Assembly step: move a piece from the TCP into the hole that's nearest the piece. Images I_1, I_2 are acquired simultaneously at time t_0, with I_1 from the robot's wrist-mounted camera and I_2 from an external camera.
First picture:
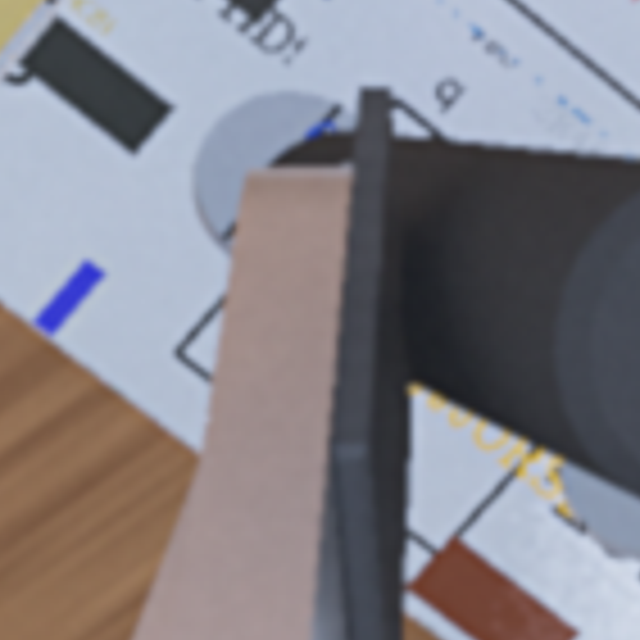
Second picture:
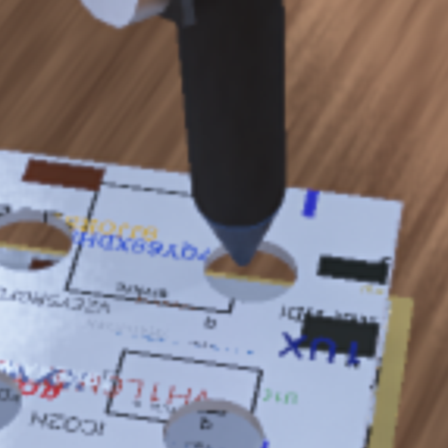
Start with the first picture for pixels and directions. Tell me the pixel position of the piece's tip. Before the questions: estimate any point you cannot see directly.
(292, 219)
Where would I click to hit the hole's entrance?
(291, 186)
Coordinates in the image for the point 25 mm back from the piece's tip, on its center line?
(360, 238)
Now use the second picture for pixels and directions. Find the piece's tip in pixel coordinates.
(242, 258)
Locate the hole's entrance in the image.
(250, 270)
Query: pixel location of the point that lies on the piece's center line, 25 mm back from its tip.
(237, 167)
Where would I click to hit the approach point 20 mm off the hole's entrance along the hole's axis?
(257, 155)
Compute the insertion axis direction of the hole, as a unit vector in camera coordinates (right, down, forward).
[0.00, 0.73, 0.68]
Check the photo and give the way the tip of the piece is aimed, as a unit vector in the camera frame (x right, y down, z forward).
[0.08, 0.45, 0.89]
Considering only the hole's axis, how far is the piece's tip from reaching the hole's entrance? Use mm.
0.6 mm
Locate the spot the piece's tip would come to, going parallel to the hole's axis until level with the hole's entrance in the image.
(242, 261)
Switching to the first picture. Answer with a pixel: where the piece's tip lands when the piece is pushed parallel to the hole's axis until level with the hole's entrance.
(293, 216)
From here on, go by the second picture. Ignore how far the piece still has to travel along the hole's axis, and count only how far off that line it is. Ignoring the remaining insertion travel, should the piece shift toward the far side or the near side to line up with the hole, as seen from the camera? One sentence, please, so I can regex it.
It should shift toward the near side.
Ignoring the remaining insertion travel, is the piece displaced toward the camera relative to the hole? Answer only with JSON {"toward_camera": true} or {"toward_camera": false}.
{"toward_camera": false}
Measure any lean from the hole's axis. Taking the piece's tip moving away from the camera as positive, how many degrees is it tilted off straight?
21°
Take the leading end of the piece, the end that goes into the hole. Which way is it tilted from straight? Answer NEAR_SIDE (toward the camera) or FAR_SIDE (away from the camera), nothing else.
FAR_SIDE
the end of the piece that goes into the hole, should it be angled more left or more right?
left
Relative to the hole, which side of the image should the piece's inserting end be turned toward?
Left
